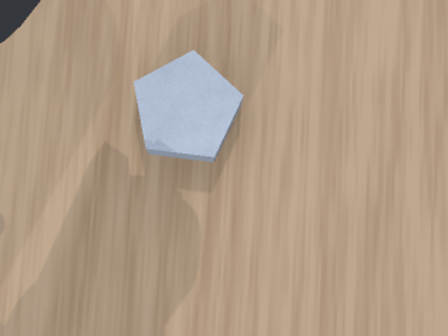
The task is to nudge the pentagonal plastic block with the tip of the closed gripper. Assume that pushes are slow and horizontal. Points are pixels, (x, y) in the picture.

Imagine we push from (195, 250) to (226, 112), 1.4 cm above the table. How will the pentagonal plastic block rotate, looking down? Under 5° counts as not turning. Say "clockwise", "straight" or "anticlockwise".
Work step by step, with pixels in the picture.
In the picture, it goes mostly up.
The center of mass is at (186, 110).
The push's line passes right of the center of mass.
Pushing up, right of the center of mass, turns it counterclockwise.
Answer: anticlockwise
